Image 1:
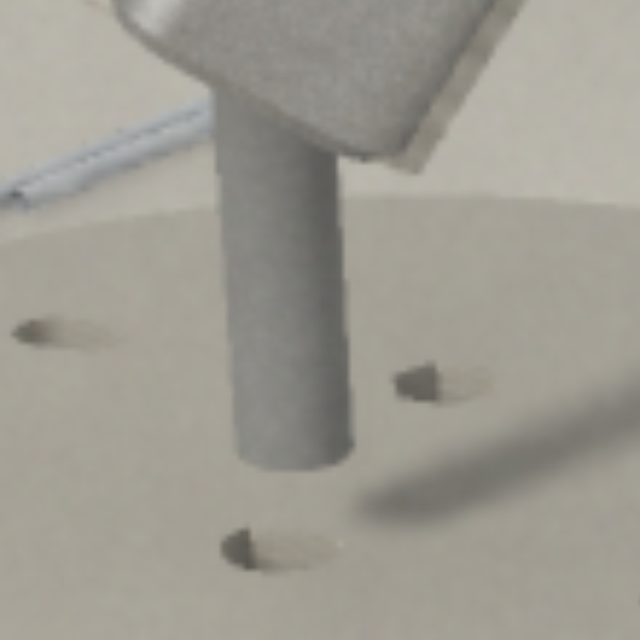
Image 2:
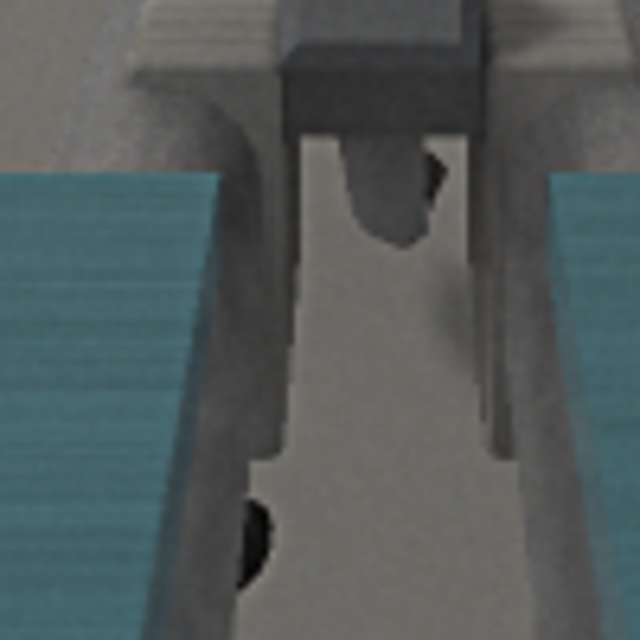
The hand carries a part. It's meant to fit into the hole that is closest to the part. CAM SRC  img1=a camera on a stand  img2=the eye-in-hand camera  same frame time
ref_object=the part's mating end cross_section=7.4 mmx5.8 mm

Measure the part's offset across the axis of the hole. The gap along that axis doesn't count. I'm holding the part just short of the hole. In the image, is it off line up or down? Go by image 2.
down
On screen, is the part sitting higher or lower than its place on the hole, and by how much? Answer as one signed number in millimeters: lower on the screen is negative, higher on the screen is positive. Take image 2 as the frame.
-1.3 mm
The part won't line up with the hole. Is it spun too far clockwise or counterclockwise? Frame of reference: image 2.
It's spun 25° too far counterclockwise.
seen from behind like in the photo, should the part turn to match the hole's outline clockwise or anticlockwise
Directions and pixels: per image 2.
clockwise
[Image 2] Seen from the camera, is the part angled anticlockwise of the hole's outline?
Yes
